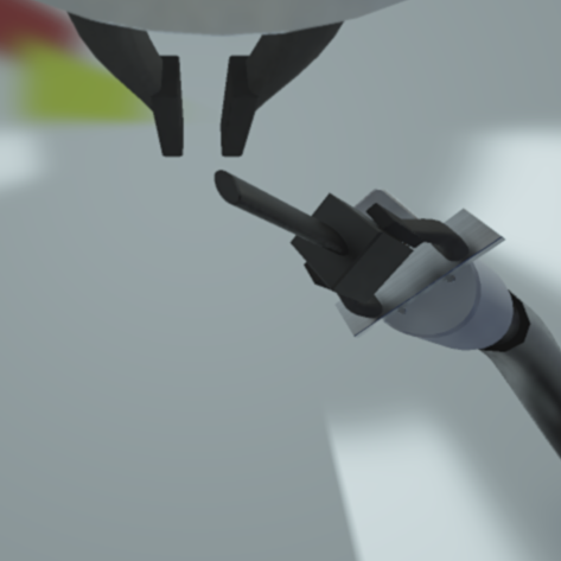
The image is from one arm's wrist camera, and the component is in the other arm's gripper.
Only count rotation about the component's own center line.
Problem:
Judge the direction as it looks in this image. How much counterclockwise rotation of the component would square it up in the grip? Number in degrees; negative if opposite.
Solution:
-11
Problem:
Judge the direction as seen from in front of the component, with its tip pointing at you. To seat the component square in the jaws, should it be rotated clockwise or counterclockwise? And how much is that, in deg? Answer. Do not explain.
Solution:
11° clockwise
